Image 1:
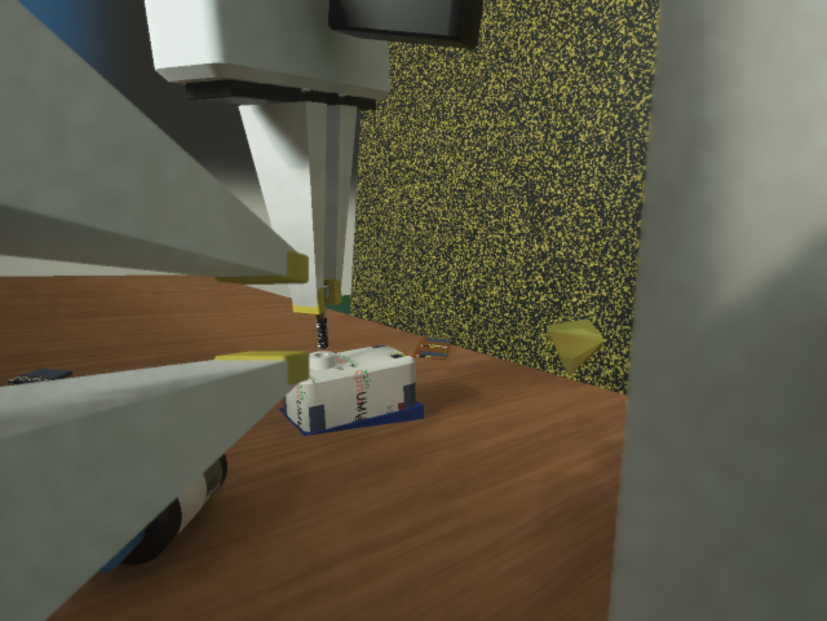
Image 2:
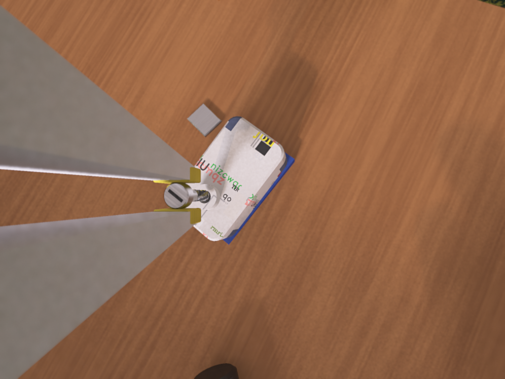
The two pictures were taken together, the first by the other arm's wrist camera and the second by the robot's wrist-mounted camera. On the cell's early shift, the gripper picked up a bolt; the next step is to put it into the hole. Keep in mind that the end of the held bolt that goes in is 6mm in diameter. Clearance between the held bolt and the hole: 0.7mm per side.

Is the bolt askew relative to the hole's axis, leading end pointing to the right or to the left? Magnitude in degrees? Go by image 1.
Right, 1 degree

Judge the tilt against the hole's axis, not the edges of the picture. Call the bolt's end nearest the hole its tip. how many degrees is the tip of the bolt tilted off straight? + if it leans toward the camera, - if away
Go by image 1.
-4°

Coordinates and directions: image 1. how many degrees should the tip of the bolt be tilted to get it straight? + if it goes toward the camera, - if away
+4°
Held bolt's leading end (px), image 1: [323, 347]
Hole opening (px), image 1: [321, 354]
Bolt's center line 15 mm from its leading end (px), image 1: [321, 321]
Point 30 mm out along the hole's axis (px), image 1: [318, 300]
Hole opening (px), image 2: [204, 196]
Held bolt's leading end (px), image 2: [204, 195]
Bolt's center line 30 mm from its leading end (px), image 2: [180, 195]
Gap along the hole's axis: 4 mm
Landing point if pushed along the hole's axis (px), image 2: [206, 195]
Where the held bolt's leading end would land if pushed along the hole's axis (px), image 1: [324, 354]

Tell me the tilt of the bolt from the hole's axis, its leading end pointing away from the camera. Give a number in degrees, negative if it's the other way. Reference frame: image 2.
2
